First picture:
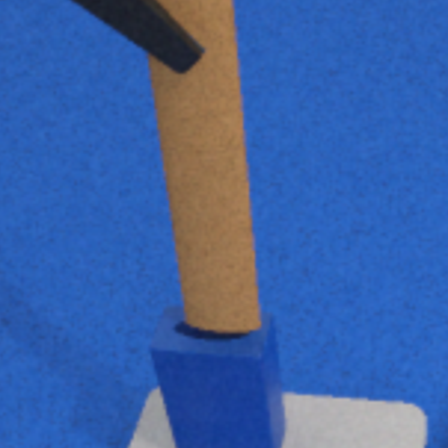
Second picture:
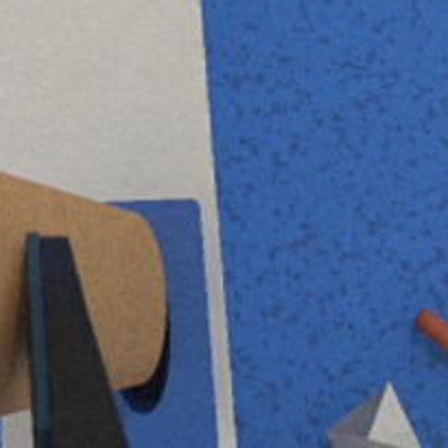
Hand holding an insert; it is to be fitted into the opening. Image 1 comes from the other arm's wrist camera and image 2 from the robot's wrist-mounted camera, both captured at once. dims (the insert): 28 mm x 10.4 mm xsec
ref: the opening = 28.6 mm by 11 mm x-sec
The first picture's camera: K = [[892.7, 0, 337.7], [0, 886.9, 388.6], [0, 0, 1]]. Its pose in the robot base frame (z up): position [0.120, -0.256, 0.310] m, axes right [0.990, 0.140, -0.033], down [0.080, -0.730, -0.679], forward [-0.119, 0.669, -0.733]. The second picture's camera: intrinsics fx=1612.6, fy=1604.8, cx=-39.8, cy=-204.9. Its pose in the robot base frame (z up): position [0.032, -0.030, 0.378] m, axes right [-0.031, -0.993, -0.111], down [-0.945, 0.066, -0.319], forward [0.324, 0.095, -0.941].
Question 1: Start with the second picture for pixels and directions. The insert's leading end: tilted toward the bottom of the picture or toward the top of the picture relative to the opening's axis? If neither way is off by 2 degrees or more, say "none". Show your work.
Leading end at (135, 297)
50 mm back along its center line: (71, 294)
If it were straight, that would be at (131, 288)
The difference has a component of 5.7 px toward the bottom of the picture
At about 7.38 px/mm, that's 5.7 / 7.38 = 0.8 mm
Its back end leans asin(0.8 / 50) = 1° that way, so its leading end points toward the top of the picture
Final answer: none
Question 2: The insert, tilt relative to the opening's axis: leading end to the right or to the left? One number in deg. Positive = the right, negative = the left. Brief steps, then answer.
Leading end at (135, 297)
50 mm back along its center line: (71, 294)
If it were straight, that would be at (131, 288)
The difference has a component of 60.9 px to the left
At about 7.11 px/mm, that's 60.9 / 7.11 = 8.6 mm
Its back end leans asin(8.6 / 50) = 10° that way, so its leading end points to the right
Final answer: 10
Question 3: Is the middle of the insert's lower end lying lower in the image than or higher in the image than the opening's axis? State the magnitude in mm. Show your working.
Leading end at (135, 297), opening at (137, 326)
Gap along the axis ≈ 3.5 mm
Pushed straight in, it lands at (135, 297)
Its miss has a component of 28.5 px toward the top of the picture
Scale that way ≈ 6.1 px/mm
Offset = 28.5 / 6.1 = 4.7 mm
Final answer: 4.7 mm higher
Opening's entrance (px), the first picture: (211, 329)
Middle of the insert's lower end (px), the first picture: (223, 323)
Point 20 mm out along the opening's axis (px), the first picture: (204, 288)
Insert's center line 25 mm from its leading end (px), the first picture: (216, 263)
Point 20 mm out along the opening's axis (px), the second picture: (137, 325)
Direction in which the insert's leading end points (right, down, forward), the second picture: [0.28, 0.29, 0.91]
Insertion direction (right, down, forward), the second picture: [0.11, 0.32, 0.94]
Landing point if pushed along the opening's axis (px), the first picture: (224, 330)
